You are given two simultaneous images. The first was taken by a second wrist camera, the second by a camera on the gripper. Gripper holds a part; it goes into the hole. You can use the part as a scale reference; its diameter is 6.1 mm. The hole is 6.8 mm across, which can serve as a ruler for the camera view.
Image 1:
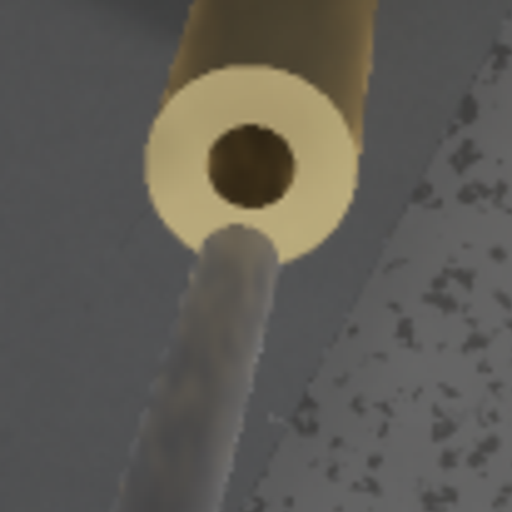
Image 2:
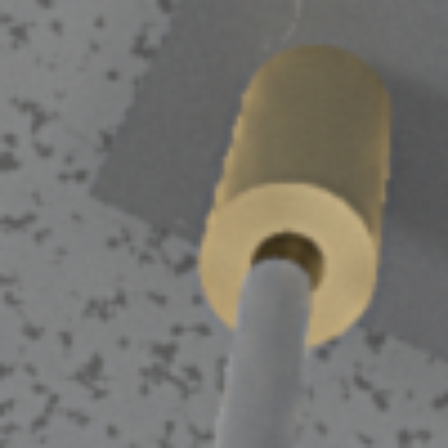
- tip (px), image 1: (237, 264)
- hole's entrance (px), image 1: (250, 166)
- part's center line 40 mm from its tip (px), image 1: (173, 486)
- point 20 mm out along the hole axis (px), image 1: (229, 261)
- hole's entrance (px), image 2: (288, 266)
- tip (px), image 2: (276, 291)
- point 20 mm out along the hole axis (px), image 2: (271, 351)
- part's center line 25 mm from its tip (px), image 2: (258, 420)
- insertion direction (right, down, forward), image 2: [-0.02, -0.29, 0.96]
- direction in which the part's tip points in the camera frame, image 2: [-0.03, -0.32, 0.95]
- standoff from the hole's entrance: 13 mm
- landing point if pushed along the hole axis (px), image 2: (287, 237)
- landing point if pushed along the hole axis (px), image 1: (251, 201)

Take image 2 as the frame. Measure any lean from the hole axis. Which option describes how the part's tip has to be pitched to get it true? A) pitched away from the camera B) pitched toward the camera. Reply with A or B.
A

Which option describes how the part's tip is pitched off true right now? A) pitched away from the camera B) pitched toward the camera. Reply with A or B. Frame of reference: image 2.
B

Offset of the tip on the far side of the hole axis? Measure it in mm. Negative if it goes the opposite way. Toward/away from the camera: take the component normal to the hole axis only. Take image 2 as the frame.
-3

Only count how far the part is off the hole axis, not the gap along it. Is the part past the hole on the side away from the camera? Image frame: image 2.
No

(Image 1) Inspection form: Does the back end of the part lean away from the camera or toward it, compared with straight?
The back end leans 1.5° toward the camera.
